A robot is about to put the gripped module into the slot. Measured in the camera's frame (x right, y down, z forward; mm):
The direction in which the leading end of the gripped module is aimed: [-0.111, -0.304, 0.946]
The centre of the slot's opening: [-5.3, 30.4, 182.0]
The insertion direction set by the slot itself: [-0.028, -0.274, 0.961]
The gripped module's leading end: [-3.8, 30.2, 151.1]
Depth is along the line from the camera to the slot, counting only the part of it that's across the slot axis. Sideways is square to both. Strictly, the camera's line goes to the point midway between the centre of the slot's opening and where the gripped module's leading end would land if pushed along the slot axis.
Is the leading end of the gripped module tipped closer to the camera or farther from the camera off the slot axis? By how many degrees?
2° closer

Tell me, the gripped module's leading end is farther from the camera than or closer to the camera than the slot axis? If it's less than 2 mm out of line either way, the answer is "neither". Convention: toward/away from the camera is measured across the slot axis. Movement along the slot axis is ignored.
closer

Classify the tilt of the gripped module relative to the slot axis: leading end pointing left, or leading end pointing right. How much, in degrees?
5° left

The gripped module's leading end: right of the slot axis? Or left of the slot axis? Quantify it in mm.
1 mm right
